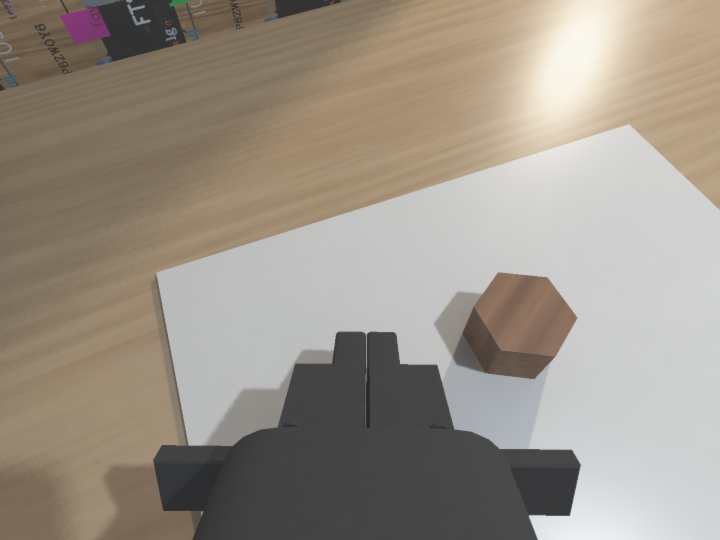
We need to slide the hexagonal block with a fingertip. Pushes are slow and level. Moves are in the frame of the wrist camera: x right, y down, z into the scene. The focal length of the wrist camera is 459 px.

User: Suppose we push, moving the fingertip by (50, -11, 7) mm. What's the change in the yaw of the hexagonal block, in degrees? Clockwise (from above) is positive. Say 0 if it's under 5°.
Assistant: 0

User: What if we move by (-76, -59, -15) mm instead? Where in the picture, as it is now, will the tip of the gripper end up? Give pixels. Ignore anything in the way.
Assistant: (138, 190)

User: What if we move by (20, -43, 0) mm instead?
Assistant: (419, 241)
